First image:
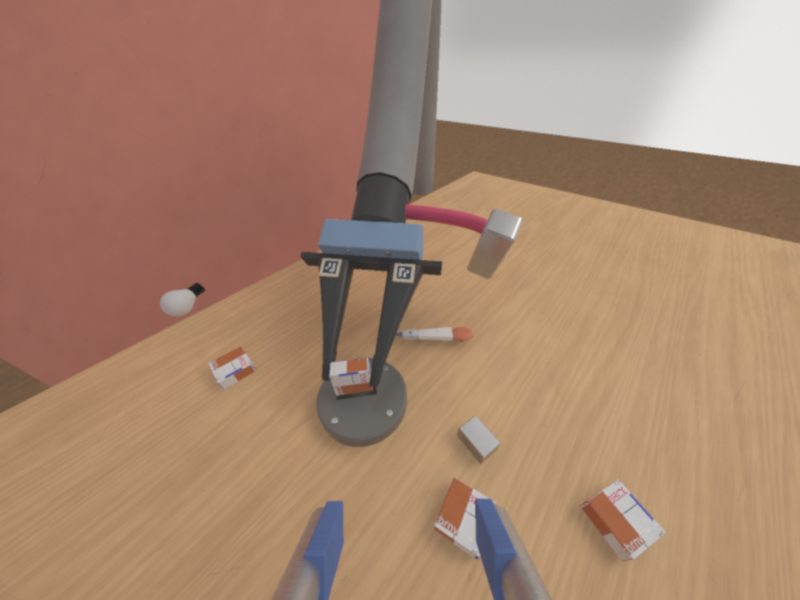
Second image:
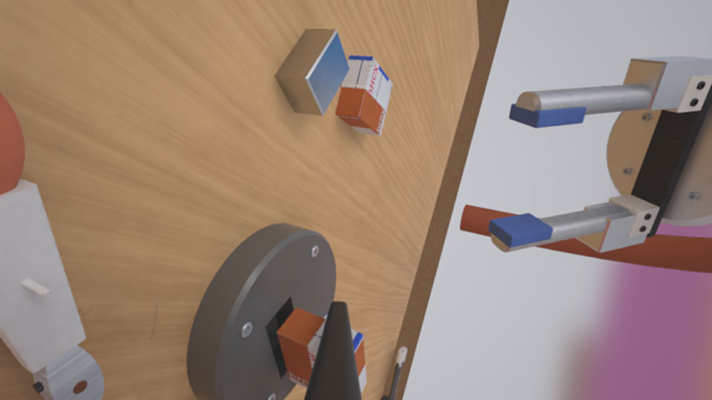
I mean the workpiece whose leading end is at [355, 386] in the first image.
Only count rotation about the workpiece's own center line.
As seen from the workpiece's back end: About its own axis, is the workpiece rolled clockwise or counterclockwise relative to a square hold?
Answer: counterclockwise
